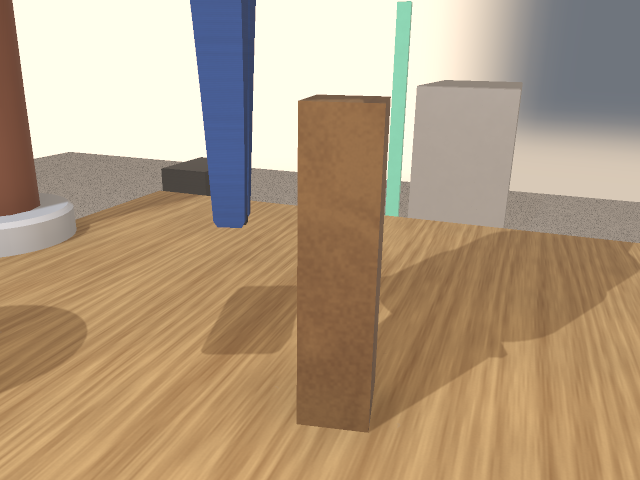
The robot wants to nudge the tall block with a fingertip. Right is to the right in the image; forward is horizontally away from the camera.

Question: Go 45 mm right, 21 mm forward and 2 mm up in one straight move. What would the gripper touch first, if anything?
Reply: The tall block
